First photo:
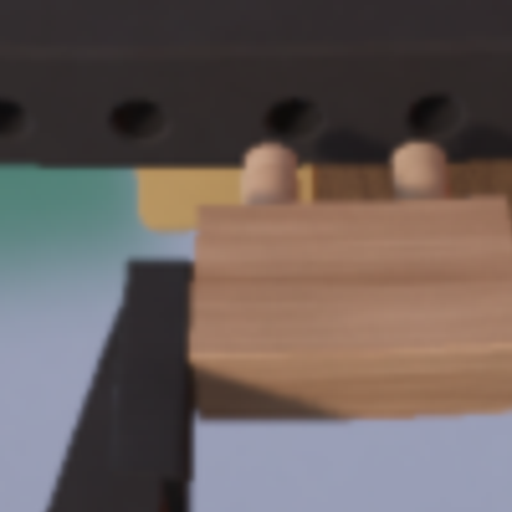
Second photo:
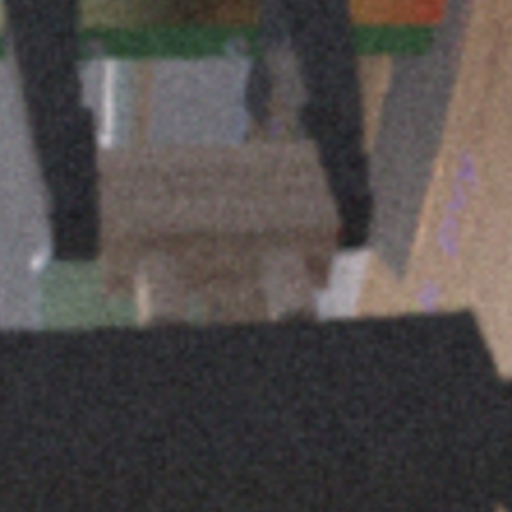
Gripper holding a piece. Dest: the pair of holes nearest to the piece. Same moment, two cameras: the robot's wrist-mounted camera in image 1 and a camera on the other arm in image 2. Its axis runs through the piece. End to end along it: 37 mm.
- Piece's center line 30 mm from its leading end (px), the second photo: (208, 200)
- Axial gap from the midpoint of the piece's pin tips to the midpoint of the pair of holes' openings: 9 mm
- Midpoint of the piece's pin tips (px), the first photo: (345, 159)

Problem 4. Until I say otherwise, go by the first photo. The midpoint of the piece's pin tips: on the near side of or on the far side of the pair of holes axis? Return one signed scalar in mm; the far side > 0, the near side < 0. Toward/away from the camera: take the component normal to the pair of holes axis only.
-1
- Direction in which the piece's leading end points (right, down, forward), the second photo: [0.02, 0.52, -0.85]
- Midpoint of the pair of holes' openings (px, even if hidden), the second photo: (263, 366)
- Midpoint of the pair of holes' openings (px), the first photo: (366, 119)
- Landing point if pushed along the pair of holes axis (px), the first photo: (341, 115)
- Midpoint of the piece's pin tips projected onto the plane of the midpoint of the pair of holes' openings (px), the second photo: (239, 372)
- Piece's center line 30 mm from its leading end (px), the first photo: (358, 341)
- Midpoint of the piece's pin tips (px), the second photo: (231, 328)
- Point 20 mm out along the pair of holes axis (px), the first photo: (377, 226)
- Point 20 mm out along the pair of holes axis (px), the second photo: (245, 270)
